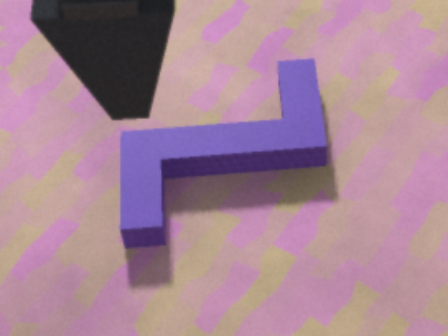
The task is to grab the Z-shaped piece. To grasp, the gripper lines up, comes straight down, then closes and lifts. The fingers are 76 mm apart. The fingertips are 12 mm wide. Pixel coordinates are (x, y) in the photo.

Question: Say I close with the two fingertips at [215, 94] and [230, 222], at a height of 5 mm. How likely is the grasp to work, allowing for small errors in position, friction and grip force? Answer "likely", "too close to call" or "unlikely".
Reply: likely
